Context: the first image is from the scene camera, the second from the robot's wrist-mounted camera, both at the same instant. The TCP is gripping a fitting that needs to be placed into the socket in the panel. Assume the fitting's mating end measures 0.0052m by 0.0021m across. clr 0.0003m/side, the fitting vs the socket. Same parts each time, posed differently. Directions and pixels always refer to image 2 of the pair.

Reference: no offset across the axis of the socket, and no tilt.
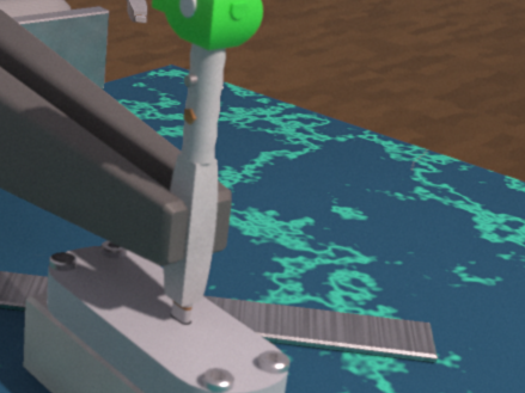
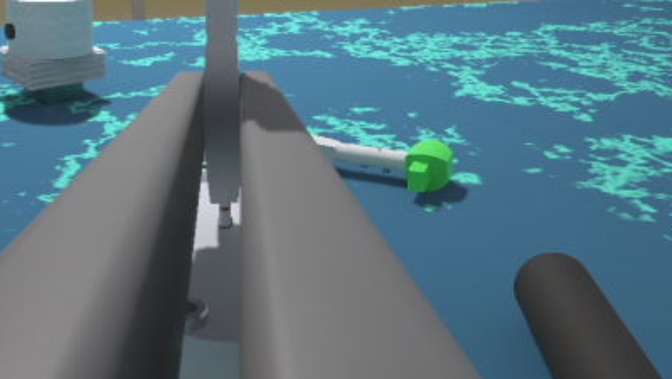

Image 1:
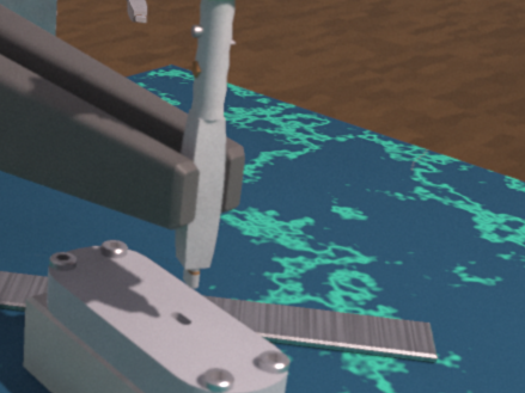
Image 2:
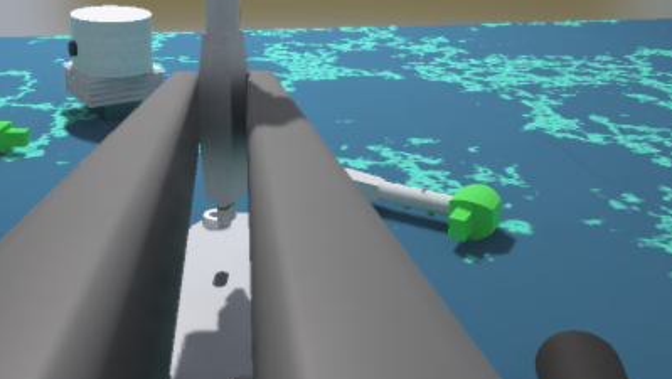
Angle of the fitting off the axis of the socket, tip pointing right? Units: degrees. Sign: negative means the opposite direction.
0
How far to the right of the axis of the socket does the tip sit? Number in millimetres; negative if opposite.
1.4
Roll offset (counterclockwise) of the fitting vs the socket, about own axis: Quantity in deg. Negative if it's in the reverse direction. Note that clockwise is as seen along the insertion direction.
-18
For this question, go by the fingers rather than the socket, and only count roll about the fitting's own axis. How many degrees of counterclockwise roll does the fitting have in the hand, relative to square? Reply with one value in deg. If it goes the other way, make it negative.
-26
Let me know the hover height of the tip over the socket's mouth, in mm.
10.2 mm
